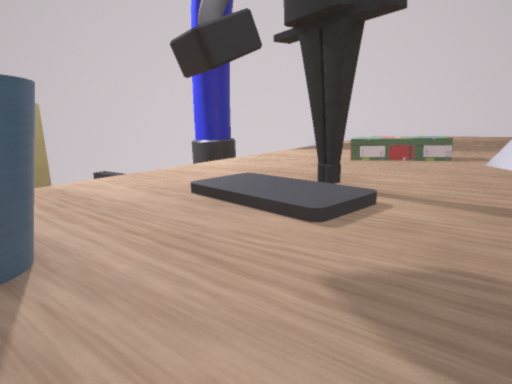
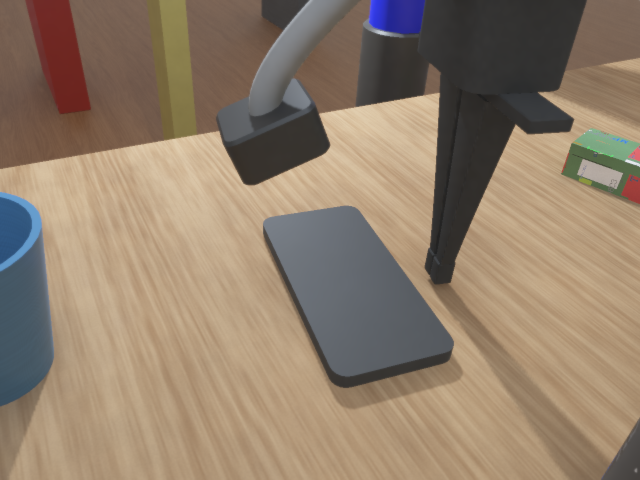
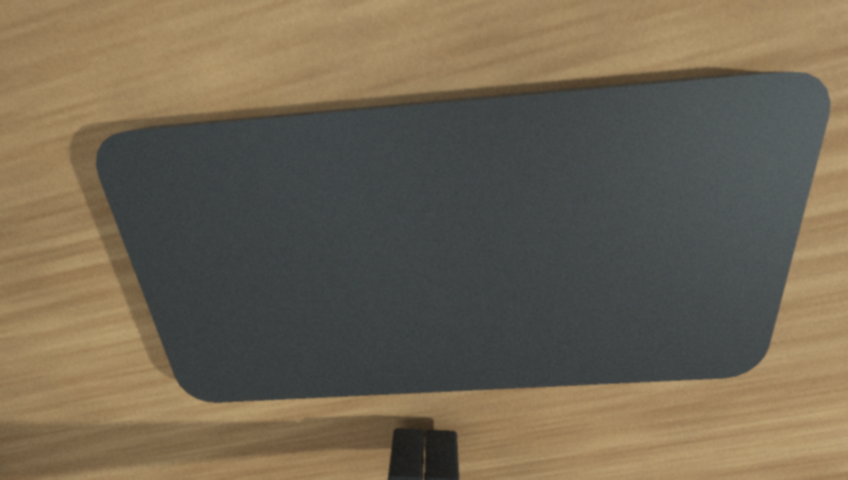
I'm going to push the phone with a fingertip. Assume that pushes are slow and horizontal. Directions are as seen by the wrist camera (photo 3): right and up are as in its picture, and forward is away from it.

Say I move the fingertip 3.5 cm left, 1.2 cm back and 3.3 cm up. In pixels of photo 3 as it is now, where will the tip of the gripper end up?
(278, 329)

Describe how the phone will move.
It slides, and turns clockwise by about 15° (seen from above).

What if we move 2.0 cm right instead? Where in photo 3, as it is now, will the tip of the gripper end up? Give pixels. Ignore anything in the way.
(501, 443)
